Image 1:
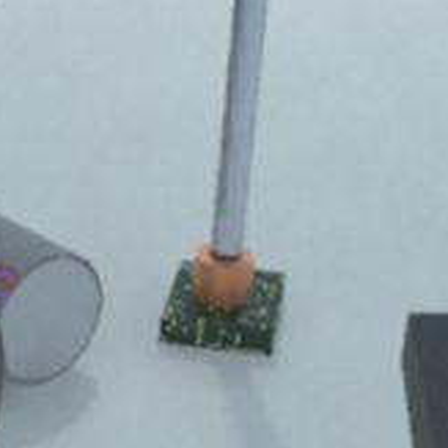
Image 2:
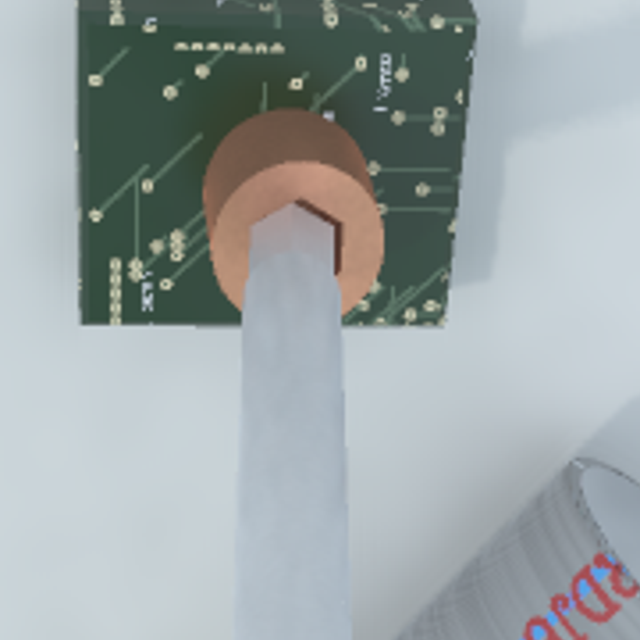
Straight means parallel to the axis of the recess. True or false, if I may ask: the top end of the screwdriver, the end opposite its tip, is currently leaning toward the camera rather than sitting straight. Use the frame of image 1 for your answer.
False

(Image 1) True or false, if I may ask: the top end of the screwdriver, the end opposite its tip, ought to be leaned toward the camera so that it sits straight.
True

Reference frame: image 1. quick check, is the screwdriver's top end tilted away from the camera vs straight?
yes

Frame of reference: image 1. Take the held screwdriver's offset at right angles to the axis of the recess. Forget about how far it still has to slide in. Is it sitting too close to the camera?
No

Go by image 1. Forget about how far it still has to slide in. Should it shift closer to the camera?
Yes

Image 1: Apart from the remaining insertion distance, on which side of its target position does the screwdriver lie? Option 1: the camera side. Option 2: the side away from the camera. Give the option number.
2
